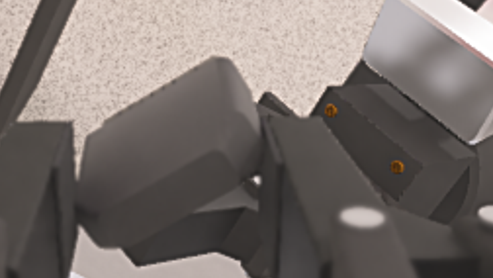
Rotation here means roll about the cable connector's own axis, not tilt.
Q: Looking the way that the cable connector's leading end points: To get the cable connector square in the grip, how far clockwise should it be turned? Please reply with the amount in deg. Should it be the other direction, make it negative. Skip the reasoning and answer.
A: 31
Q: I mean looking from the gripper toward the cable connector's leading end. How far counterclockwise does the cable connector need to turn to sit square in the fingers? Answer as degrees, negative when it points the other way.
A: -31
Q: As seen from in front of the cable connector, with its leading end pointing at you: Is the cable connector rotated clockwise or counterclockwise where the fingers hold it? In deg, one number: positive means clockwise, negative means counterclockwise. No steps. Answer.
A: 31
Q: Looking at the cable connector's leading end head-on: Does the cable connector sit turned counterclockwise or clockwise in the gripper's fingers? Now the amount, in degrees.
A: Clockwise, 31°
